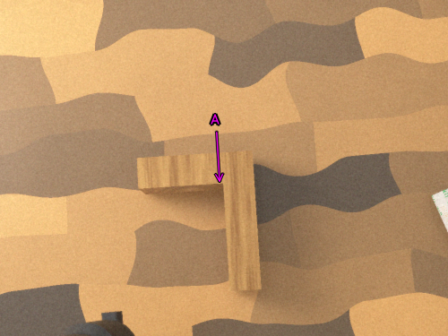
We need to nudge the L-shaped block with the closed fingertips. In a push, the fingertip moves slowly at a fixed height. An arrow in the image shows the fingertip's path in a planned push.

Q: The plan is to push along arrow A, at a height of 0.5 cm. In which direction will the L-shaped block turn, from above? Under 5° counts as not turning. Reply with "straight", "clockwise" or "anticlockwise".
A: straight
